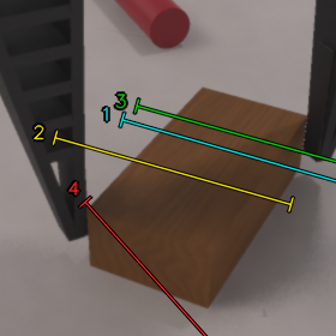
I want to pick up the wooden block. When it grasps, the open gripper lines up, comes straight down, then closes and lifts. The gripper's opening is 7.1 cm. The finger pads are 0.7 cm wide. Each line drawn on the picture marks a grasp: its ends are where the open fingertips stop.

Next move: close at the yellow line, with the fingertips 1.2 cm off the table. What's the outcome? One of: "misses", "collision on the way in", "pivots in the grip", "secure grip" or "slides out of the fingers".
secure grip
